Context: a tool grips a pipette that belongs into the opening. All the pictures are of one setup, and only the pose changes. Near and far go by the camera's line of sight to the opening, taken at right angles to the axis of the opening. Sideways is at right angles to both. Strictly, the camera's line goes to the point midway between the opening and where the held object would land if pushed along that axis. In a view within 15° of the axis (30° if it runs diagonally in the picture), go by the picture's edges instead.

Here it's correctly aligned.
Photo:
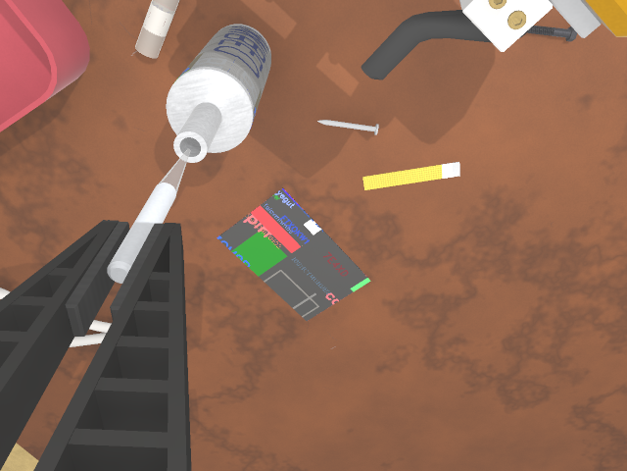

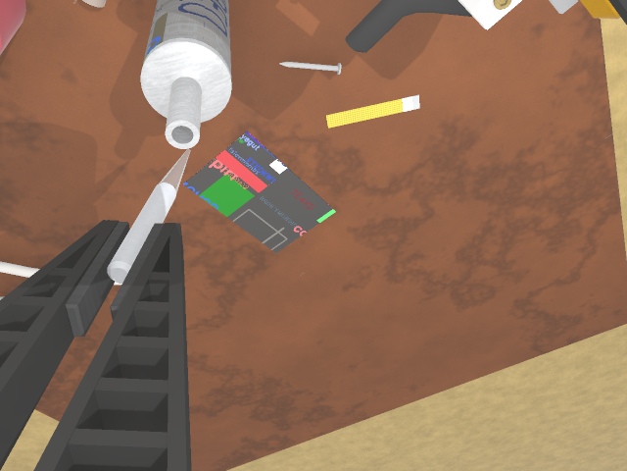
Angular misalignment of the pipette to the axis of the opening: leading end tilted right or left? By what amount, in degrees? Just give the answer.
right, 11°

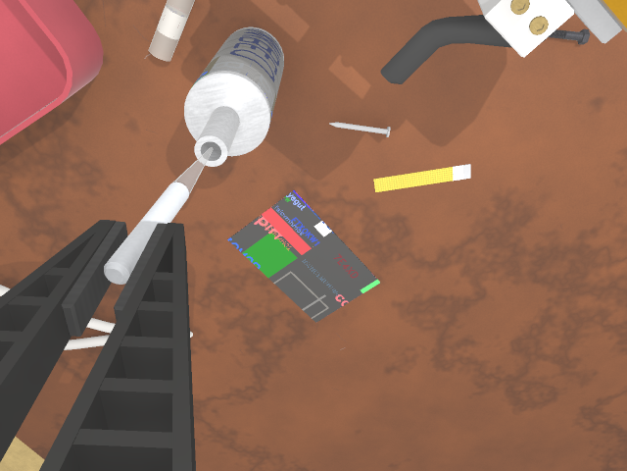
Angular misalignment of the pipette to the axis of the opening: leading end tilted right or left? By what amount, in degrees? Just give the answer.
right, 6°

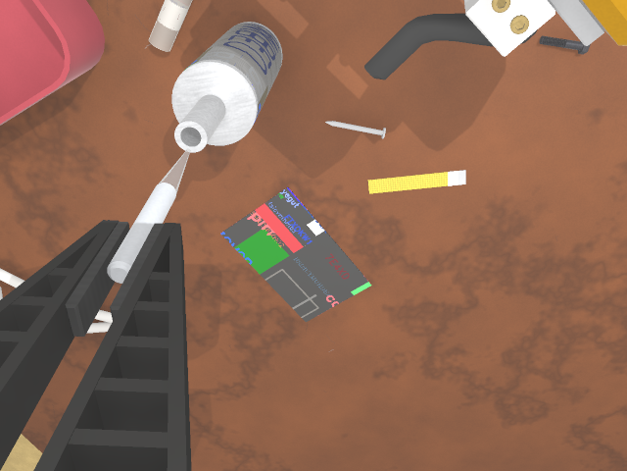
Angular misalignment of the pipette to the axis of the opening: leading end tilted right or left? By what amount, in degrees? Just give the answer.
left, 3°

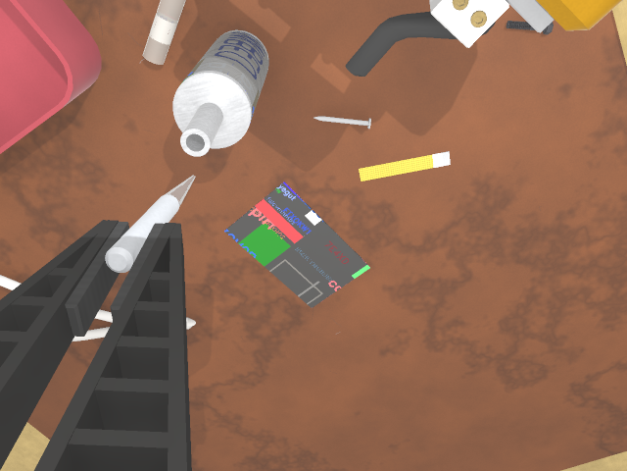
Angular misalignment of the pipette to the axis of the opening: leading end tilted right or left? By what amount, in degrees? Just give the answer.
right, 6°

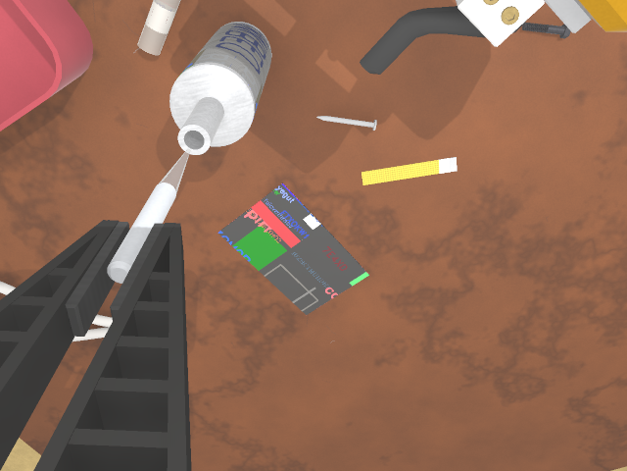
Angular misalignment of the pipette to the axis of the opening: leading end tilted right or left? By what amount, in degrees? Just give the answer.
0°

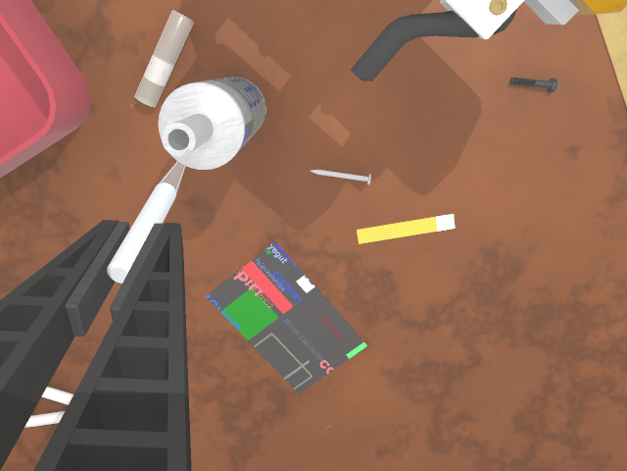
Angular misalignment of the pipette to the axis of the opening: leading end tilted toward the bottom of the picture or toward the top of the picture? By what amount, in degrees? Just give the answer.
up, 12°

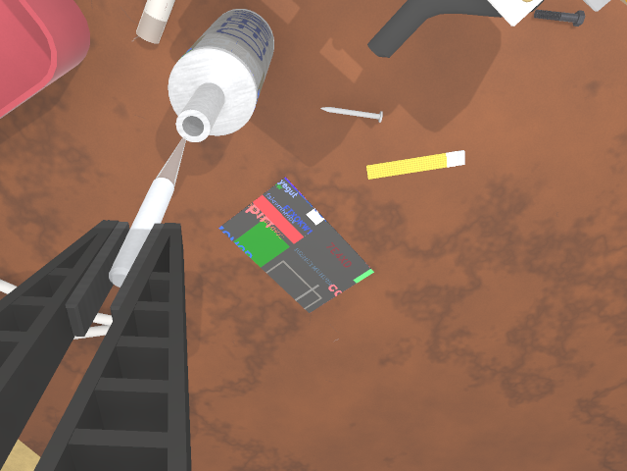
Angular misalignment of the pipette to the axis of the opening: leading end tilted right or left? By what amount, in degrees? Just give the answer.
left, 3°
